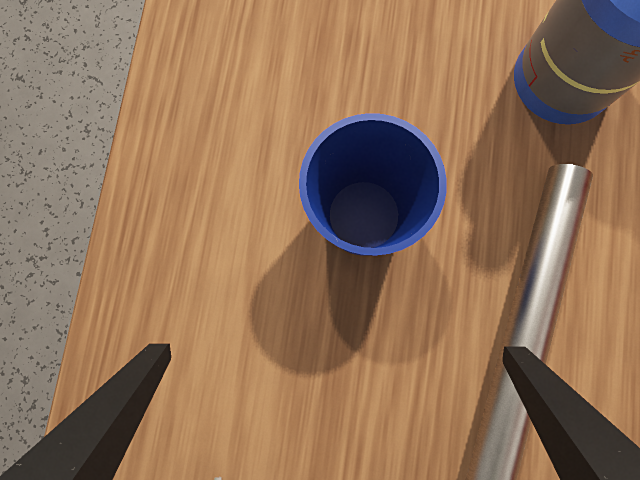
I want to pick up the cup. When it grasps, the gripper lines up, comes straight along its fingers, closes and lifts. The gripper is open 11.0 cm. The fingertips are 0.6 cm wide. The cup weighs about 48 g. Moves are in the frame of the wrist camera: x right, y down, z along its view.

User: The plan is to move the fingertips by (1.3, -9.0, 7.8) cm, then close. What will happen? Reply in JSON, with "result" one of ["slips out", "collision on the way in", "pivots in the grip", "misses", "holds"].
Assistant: {"result": "slips out"}
